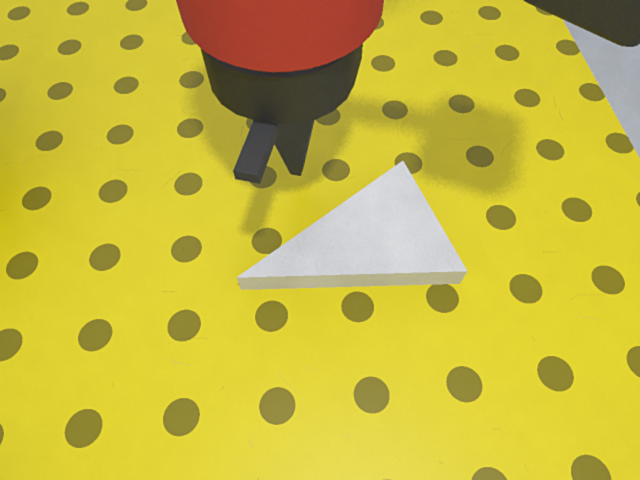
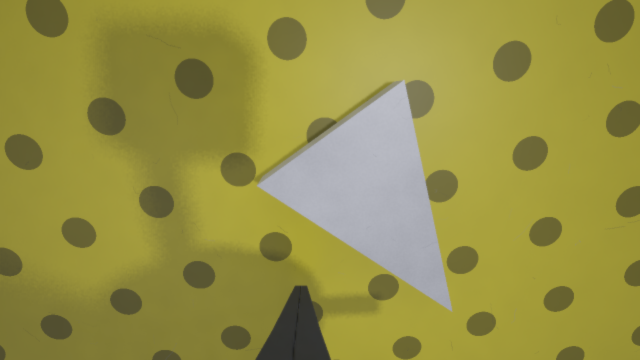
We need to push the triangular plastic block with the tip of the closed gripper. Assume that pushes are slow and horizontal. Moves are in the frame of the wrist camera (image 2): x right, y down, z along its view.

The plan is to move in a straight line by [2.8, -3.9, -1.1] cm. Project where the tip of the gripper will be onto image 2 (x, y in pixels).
[361, 210]

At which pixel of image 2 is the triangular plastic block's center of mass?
[371, 196]

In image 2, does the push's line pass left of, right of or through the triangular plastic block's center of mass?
Through it

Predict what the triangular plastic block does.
It slides along with almost no turn.
